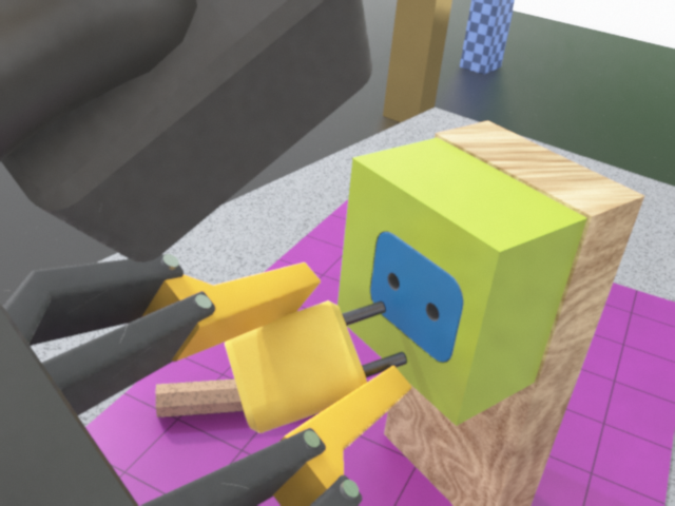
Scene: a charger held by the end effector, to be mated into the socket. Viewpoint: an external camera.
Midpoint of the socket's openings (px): [412, 296]
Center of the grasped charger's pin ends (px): [394, 331]
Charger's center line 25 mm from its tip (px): [323, 355]
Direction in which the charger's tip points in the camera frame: [0.94, -0.30, 0.13]
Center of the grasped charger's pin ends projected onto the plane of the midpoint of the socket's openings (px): [405, 326]
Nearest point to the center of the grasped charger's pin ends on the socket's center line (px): [401, 300]
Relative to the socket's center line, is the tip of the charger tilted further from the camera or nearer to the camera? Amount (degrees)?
24° nearer
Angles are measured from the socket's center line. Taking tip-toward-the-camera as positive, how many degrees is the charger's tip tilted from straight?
24 degrees
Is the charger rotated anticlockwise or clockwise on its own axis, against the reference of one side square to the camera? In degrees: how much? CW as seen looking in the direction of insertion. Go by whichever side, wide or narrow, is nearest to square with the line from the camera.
18° anticlockwise
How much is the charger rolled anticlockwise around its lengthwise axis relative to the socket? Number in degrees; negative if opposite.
-24
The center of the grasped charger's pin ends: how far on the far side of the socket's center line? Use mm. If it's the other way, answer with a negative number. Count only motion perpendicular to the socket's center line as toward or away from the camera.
+10
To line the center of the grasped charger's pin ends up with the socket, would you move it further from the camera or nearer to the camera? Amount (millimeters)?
10 mm nearer
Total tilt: 25°
